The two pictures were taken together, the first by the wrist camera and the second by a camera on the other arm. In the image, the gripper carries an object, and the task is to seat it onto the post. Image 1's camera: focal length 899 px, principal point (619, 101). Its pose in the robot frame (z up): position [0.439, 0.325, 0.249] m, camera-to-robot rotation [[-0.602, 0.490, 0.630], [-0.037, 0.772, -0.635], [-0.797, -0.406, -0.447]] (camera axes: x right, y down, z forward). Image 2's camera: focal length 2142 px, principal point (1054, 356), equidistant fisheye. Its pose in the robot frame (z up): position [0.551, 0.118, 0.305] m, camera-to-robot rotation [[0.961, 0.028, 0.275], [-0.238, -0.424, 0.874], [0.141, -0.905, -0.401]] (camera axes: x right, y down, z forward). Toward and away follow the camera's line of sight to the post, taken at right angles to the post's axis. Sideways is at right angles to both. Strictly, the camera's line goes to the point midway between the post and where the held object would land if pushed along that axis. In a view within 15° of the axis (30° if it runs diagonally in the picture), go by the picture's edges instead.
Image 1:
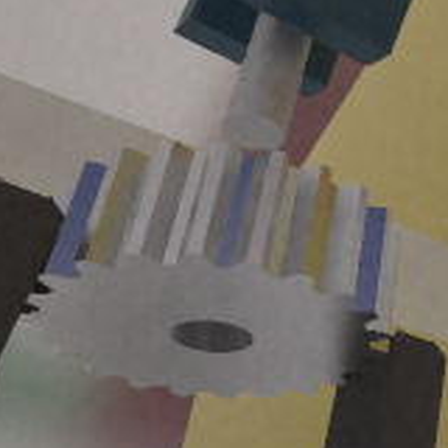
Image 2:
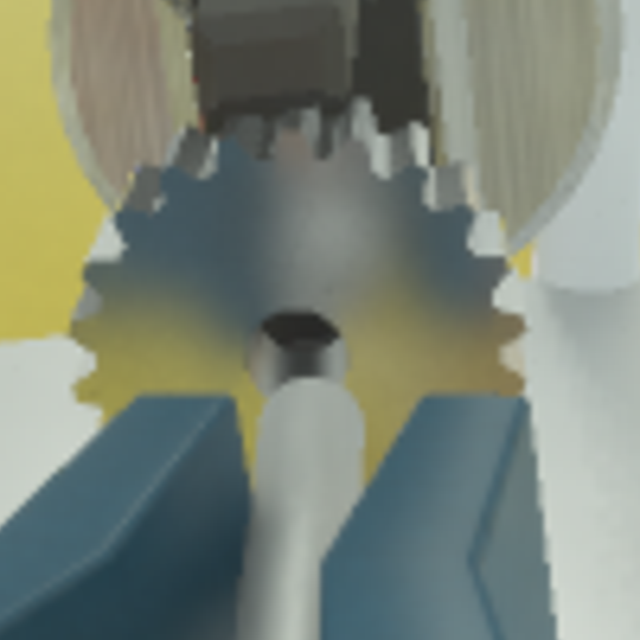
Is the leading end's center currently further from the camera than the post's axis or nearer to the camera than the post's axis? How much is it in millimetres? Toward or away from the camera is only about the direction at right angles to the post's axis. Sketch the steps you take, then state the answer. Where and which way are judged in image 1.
Image 1: leading end at (237, 232), post at (253, 132)
Image 2: leading end at (297, 358), post at (311, 426)
Let g be the gap along the axis, d the offset away from image 1's camera, and s the offset to the right in image 1
s ≈ 1.4 mm
In image 1 it looks 11.6 mm out along the axis: 0.82 g + 0.57 d = 11.6
In image 2 it looks -1.6 mm across the axis (right is positive): 0.99 d - 0.12 s = -1.6
Solving: g = 15.2 mm, d = -1.4 mm
Answer: 1.4 mm nearer
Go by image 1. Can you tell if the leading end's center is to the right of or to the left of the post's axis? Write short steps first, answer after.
Leading end at (237, 232), post at (253, 132)
Gap along the axis ≈ 15.2 mm
Pushed straight on, it lands at (267, 129)
Its miss has a component of 12.0 px to the right
Scale that way ≈ 8.44 px/mm
Offset = 12.0 / 8.44 = 1.4 mm
Answer: Right
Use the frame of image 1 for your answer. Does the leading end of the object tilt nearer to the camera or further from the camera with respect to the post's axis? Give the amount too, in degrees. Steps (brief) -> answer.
Leading end at (237, 232)
10 mm back along its center line: (218, 313)
If it were straight, that would be at (214, 312)
The difference has a component of 0.3 px further from the camera
At about 4.05 px/mm, that's 0.3 / 4.05 = 0.1 mm
Its rear end leans asin(0.1 / 10) = 1° that way, so its leading end points nearer to the camera
Answer: 1 deg nearer
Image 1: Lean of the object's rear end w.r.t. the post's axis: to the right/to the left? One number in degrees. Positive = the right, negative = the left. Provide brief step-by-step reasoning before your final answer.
Leading end at (237, 232)
10 mm back along its center line: (218, 313)
If it were straight, that would be at (214, 312)
The difference has a component of 4.0 px to the right
At about 9.86 px/mm, that's 4.0 / 9.86 = 0.4 mm
Its rear end leans asin(0.4 / 10) = 2° that way, so its leading end points to the left
Answer: 2
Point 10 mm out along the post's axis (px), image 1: (233, 198)
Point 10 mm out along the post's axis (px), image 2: (315, 371)
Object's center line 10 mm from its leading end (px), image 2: (302, 316)
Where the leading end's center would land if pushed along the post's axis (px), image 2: (289, 440)
